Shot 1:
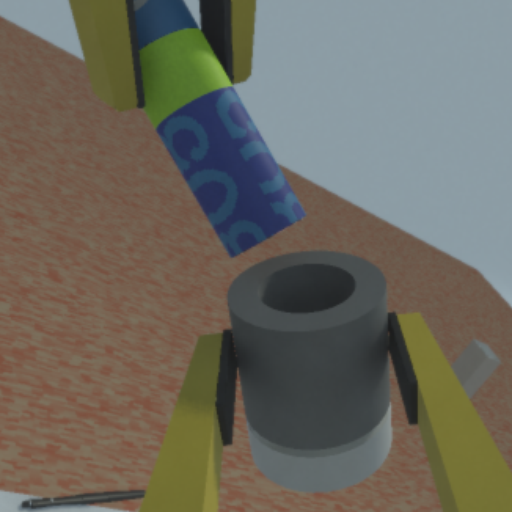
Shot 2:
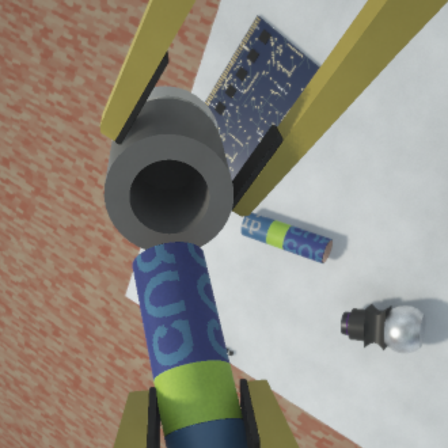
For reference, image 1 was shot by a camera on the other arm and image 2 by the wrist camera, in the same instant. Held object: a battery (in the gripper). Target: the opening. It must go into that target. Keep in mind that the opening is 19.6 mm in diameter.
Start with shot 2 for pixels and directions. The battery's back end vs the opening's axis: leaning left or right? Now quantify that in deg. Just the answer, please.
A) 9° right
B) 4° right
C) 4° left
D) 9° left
A
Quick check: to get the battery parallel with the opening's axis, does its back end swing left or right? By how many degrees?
Left, 9°
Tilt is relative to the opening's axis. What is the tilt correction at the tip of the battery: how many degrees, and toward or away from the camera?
32° away from the camera
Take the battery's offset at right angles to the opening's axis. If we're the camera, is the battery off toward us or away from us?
away from us
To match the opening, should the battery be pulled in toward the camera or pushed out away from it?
Pulled in
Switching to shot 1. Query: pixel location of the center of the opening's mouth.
[306, 286]
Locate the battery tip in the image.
[269, 237]
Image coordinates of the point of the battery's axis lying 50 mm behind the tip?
[146, 25]
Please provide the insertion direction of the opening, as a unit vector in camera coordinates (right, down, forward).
[0.07, 0.89, 0.44]
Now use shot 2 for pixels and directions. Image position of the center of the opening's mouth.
[169, 198]
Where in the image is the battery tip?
[168, 259]
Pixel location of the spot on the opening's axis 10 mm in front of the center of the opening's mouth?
[170, 217]
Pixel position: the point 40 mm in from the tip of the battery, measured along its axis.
[200, 413]
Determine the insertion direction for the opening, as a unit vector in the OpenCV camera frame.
[-0.09, -0.61, 0.79]
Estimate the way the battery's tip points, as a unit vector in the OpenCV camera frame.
[-0.22, -0.92, 0.33]
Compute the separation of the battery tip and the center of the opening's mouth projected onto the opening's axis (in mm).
5.9 mm
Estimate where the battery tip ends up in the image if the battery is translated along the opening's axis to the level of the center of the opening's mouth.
[167, 247]
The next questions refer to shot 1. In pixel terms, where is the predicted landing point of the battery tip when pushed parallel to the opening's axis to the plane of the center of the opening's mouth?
[272, 262]
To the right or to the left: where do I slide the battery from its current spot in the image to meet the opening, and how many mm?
To the right, 6.5 mm
